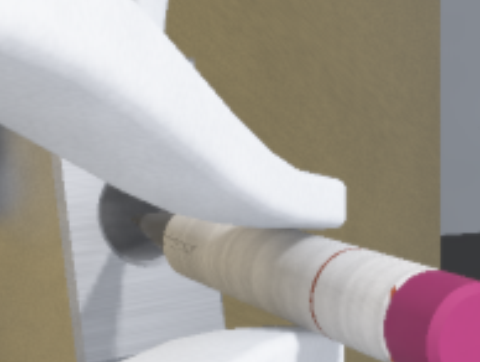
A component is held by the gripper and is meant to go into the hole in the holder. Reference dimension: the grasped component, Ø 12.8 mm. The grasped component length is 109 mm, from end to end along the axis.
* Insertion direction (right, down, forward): [-0.62, 0.03, 0.79]
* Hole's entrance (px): (146, 213)
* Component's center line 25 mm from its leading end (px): (185, 236)
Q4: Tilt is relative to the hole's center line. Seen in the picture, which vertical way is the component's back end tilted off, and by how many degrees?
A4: Down, 9°
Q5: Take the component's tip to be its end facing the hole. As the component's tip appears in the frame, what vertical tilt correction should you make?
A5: Tip tilted down
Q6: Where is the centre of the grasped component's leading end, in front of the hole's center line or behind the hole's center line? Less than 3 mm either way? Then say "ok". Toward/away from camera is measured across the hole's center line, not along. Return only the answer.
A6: In front
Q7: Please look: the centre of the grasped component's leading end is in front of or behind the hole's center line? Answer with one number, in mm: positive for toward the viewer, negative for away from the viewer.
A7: 4
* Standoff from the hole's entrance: 3 mm
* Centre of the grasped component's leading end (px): (134, 218)
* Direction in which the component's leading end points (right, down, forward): [-0.50, -0.13, 0.85]
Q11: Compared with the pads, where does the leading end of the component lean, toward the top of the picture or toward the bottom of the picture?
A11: Up
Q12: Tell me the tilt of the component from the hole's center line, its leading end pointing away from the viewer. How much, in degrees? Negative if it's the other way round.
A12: 8
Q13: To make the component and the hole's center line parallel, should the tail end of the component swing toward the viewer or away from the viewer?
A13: Away
